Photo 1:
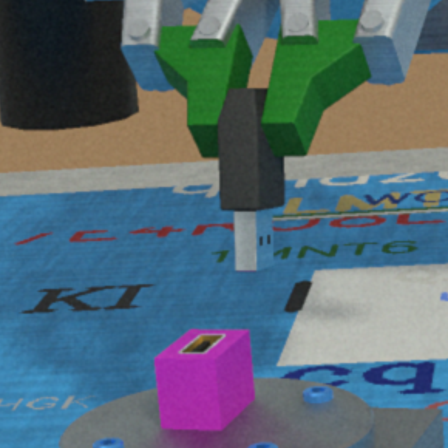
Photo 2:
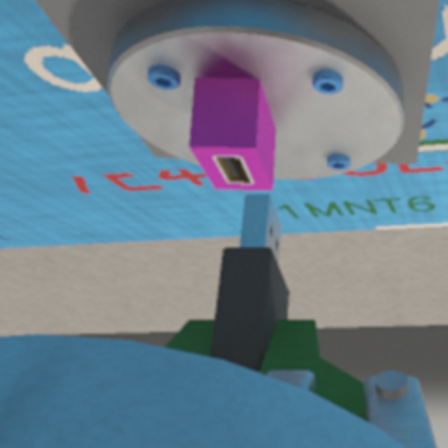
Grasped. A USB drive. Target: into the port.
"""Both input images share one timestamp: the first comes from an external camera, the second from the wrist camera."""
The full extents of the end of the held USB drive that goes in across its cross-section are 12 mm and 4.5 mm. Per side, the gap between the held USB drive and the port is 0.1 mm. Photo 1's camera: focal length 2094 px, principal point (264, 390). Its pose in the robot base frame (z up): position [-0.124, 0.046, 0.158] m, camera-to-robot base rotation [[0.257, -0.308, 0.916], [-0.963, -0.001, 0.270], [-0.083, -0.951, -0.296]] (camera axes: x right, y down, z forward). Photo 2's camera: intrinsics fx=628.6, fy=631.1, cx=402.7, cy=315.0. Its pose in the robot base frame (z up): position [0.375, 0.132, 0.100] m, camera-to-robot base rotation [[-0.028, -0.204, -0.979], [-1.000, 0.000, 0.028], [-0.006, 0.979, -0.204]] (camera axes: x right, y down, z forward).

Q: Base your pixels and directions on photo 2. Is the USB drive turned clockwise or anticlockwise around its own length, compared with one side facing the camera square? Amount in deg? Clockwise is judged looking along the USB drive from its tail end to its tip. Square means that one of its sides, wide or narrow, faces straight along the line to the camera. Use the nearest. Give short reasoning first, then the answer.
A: Across its tip, its midline runs from (252, 211) to (276, 211)
Square to the camera, that would run from (251, 209) to (276, 212)
So it's rolled about 14° anticlockwise
=> anticlockwise, 14 deg
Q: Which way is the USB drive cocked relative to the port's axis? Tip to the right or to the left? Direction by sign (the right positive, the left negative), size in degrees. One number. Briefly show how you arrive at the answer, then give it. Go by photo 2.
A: Tip at (264, 211)
20 mm back along its center line: (254, 311)
If it were straight, that would be at (258, 317)
The difference has a component of 4.6 px to the left
At about 5.82 px/mm, that's 4.6 / 5.82 = 0.8 mm
Its tail end leans asin(0.8 / 20) = 2° that way, so its tip points to the right
=> 2
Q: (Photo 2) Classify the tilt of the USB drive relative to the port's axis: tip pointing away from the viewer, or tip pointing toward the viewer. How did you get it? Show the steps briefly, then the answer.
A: Tip at (264, 211)
20 mm back along its center line: (254, 311)
If it were straight, that would be at (258, 317)
The difference has a component of 3.9 px toward the viewer
At about 1.14 px/mm, that's 3.9 / 1.14 = 3.4 mm
Its tail end leans asin(3.4 / 20) = 10° that way, so its tip points away from the viewer
=> away
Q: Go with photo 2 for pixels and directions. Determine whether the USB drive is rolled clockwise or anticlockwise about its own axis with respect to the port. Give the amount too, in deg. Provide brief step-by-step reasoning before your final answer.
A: Across its tip, its midline runs from (252, 211) to (276, 211)
Matched to the port, that would run from (252, 210) to (276, 211)
So it's rolled about 2° anticlockwise
=> anticlockwise, 2 deg
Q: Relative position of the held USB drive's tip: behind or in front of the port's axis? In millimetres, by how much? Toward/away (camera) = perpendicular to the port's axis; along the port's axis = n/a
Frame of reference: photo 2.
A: in front, 12.0 mm
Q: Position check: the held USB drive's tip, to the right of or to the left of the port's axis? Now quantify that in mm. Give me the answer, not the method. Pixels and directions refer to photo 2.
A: right, 6.1 mm
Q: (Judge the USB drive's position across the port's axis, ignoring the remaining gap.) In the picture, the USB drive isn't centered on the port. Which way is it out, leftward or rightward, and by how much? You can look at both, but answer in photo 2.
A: Rightward, 6.1 mm
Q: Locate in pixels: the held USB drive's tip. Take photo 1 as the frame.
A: (254, 268)
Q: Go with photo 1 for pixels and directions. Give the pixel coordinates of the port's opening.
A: (202, 343)
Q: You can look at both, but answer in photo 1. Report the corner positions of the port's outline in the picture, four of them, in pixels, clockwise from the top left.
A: (180, 352), (202, 335), (224, 335), (202, 353)
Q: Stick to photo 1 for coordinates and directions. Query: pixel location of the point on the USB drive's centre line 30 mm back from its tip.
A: (250, 117)
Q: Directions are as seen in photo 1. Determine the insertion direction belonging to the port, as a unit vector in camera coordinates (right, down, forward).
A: [0.08, 0.95, 0.30]
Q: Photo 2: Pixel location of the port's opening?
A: (234, 170)
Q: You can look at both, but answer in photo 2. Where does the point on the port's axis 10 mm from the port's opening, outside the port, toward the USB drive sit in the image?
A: (231, 216)
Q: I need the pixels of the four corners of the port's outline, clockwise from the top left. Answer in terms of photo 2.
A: (215, 156), (239, 157), (251, 182), (229, 182)
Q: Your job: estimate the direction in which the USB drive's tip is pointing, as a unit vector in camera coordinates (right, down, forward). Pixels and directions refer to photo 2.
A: [0.00, -0.93, 0.37]
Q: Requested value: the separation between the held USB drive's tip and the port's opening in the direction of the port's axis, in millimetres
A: 12.6 mm
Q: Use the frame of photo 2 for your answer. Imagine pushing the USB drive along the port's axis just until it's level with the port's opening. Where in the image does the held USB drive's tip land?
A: (267, 147)
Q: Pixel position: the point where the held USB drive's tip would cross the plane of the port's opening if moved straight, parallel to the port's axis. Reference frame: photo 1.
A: (260, 329)
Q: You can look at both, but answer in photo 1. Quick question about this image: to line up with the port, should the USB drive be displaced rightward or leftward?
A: It should be displaced leftward.
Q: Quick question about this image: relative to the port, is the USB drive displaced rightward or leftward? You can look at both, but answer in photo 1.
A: It's displaced rightward.
